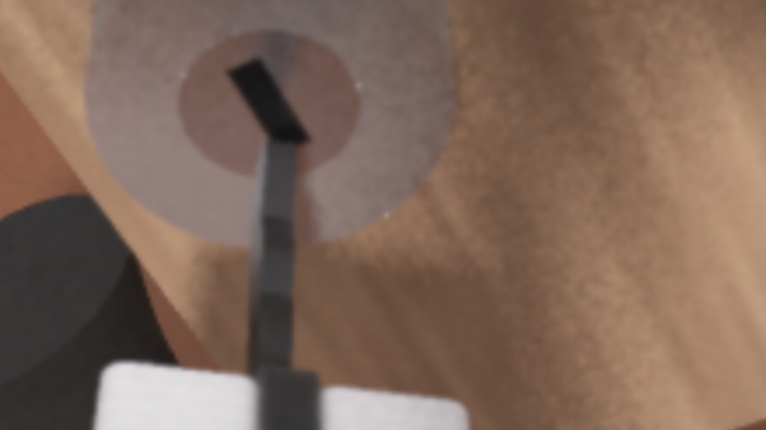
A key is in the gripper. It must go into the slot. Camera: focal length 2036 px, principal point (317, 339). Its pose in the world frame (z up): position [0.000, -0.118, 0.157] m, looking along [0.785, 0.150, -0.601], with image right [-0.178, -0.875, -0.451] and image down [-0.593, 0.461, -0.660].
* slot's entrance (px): (269, 106)
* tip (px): (274, 159)
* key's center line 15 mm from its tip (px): (272, 285)
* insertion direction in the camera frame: [-0.01, -0.67, 0.74]
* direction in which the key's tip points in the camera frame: [-0.01, -0.67, 0.74]
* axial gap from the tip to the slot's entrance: 5.9 mm
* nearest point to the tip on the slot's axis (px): (268, 150)
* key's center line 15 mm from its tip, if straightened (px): (272, 285)
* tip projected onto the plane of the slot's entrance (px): (275, 115)
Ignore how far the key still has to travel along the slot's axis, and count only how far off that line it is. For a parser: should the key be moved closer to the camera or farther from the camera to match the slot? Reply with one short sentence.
It should be moved closer to the camera.
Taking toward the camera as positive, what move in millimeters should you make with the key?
0.9 mm
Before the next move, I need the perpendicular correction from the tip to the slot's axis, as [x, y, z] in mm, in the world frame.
[0.0, 0.0, 1.0]
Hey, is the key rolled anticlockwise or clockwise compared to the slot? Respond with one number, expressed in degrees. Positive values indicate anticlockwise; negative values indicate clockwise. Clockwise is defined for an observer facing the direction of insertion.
-36
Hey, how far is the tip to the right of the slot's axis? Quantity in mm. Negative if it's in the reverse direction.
+0.5
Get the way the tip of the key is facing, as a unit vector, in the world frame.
[0.98, -0.19, 0.00]
